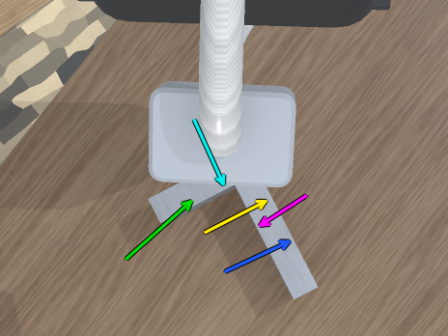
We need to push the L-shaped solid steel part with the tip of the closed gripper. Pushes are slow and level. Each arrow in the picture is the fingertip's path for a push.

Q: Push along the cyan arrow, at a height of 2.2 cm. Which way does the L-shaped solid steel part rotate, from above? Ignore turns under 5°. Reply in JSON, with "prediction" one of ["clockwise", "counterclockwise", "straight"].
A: {"prediction": "straight"}
